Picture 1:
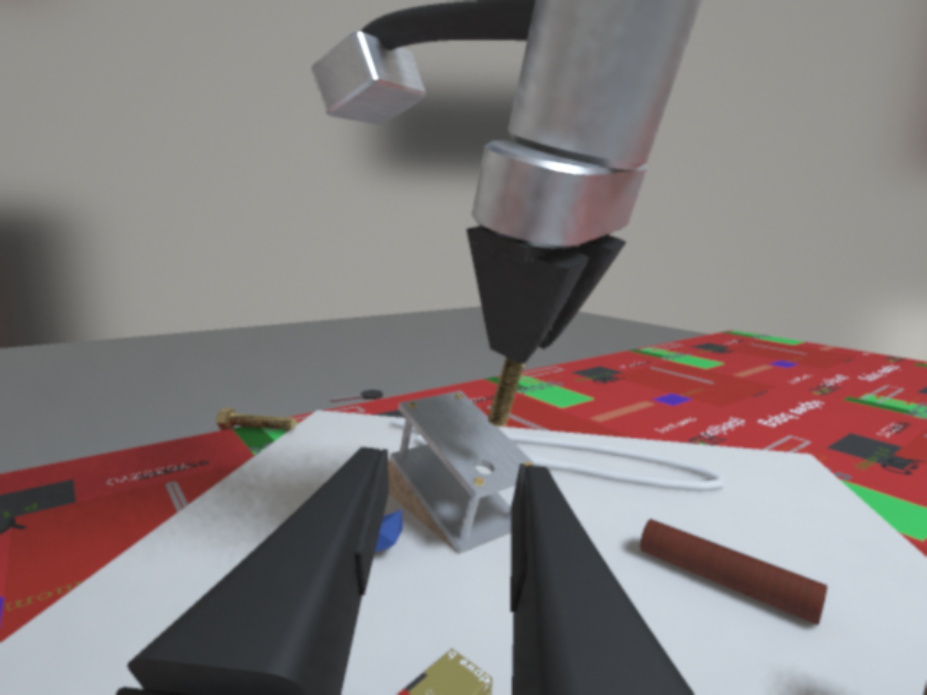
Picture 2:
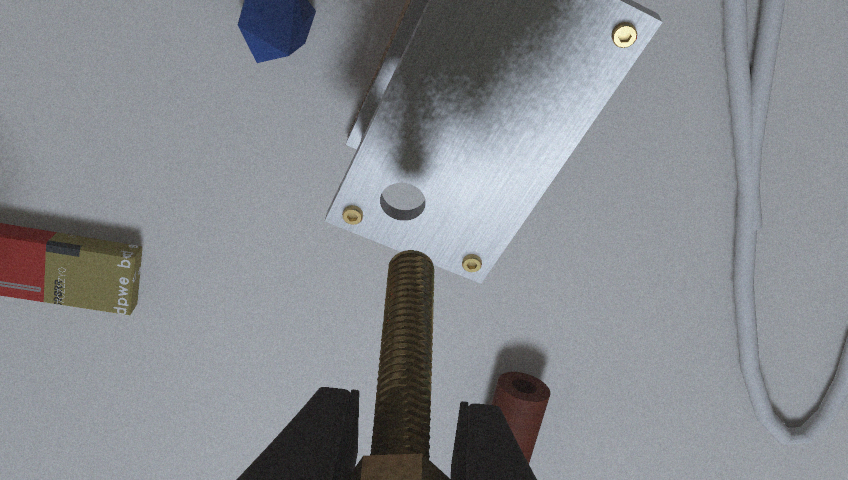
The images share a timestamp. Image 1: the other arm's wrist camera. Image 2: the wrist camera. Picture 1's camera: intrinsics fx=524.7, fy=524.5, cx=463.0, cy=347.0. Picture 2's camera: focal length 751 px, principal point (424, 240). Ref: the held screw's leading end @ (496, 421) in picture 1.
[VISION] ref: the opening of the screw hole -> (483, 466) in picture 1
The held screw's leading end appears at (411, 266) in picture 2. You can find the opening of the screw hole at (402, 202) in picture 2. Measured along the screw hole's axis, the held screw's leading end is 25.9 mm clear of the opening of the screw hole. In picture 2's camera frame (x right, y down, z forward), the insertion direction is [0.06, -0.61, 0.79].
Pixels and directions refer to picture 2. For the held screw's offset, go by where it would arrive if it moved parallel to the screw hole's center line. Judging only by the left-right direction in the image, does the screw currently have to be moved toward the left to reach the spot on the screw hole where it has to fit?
Yes
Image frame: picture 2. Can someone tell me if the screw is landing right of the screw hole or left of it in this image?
It's landing right of it.
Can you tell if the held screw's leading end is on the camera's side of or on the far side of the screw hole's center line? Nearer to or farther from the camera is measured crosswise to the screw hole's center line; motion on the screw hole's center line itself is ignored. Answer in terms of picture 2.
Camera's side
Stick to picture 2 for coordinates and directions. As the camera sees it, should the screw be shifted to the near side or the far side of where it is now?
the far side
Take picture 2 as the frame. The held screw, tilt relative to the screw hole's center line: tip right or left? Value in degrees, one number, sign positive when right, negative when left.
-2
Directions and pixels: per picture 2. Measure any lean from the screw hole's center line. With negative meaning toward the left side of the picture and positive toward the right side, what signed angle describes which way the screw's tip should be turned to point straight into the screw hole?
+2°
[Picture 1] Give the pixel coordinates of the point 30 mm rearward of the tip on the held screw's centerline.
(512, 369)
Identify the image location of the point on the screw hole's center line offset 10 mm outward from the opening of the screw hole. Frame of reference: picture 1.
(488, 451)
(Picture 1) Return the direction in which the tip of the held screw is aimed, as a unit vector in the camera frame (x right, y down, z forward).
[-0.22, 0.88, 0.42]
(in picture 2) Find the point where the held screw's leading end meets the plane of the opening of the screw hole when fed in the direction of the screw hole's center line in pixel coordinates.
(419, 198)
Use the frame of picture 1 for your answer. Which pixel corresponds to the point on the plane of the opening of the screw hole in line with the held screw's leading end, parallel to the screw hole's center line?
(485, 461)
